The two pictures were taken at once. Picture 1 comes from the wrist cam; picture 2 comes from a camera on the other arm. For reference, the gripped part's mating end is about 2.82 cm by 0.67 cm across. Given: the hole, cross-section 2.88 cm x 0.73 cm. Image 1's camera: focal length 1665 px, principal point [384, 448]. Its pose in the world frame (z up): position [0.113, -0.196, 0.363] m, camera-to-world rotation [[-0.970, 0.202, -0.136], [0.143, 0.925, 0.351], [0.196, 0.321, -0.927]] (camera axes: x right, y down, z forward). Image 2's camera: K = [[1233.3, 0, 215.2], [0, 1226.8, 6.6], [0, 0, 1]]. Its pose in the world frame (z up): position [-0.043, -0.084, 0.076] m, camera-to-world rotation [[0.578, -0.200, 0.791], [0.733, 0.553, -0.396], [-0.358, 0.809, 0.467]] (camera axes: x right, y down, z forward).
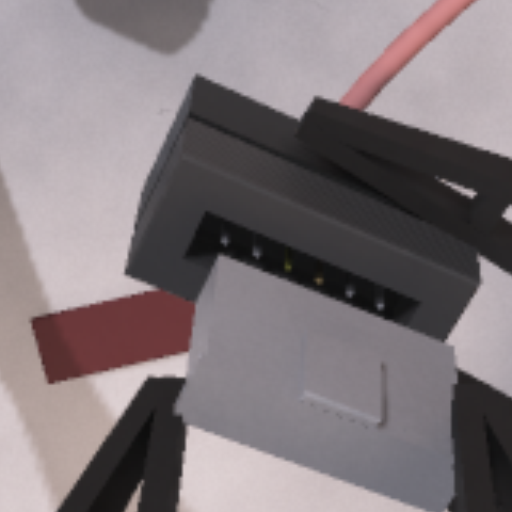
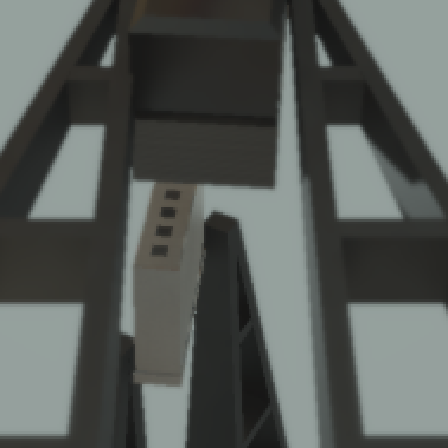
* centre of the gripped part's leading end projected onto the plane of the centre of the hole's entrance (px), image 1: [328, 237]
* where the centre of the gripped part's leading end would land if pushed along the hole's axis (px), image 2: [169, 97]
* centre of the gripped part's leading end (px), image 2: [170, 203]
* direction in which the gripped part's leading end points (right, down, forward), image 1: [-0.02, -0.60, 0.80]
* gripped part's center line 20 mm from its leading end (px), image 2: [171, 303]
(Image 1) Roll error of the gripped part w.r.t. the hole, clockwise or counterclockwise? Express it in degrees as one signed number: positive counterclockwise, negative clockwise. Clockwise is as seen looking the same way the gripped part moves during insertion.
1
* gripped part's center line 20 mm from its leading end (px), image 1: [324, 430]
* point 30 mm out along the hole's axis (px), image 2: [215, 261]
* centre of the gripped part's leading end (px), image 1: [326, 323]
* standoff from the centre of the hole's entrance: 19.1 mm
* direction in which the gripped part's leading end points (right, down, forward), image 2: [0.01, -0.87, -0.50]
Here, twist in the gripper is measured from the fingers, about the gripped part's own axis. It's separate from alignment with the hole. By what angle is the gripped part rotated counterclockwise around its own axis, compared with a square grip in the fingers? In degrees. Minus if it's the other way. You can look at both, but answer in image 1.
-23
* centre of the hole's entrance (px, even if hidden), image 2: [217, 99]
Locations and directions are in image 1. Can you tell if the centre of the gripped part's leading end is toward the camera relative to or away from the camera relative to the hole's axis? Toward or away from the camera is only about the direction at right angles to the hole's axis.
toward
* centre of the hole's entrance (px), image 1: [303, 280]
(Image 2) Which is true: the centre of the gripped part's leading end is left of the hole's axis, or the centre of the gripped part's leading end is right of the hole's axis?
left
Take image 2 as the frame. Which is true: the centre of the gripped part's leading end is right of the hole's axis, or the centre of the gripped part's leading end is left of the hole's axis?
left
